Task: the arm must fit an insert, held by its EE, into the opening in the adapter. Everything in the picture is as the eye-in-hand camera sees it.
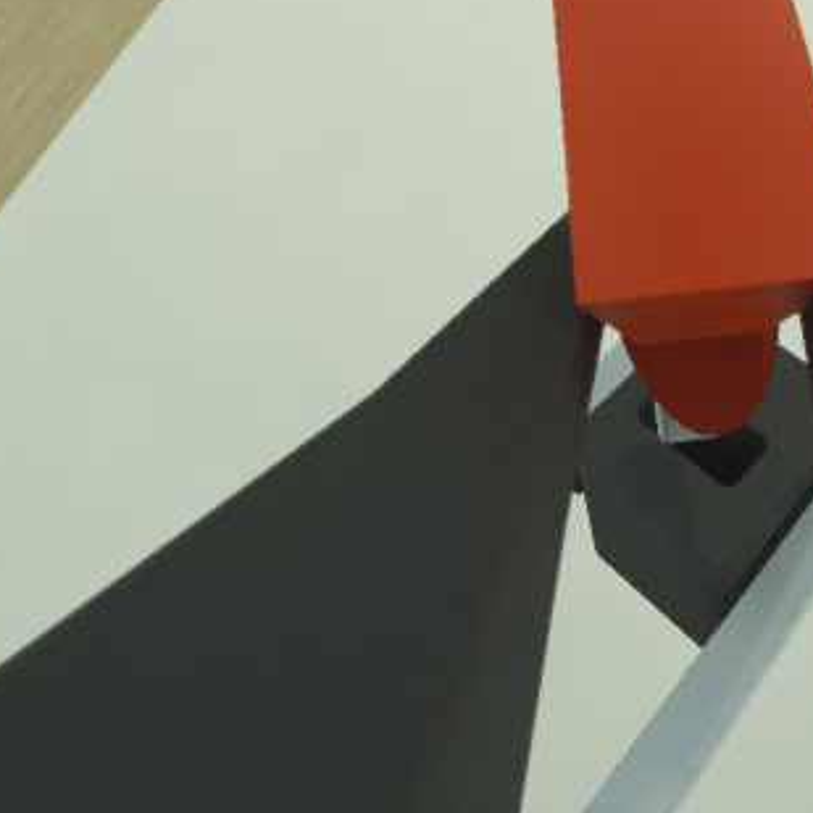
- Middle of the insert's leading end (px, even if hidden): (684, 383)
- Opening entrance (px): (701, 428)
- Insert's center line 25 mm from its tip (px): (686, 294)
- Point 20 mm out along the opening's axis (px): (702, 362)
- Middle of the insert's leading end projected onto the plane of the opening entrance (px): (684, 414)

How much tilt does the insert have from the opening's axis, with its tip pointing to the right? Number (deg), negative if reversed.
-1

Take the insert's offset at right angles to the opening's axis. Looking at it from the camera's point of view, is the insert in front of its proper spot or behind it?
behind

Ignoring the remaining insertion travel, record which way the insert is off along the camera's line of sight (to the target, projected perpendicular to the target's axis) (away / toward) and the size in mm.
Away, 2.3 mm

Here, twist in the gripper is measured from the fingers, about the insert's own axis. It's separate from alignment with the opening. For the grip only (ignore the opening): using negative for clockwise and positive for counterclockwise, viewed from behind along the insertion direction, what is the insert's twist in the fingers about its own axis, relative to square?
9°

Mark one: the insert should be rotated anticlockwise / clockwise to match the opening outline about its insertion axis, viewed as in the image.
anticlockwise

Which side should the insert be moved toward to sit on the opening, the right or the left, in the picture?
right

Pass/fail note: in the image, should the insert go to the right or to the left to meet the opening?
To the right

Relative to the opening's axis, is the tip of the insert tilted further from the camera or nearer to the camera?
Further

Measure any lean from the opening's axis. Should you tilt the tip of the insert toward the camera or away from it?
toward

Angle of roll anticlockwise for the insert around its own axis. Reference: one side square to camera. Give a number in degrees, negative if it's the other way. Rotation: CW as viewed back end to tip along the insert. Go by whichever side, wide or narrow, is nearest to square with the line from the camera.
9
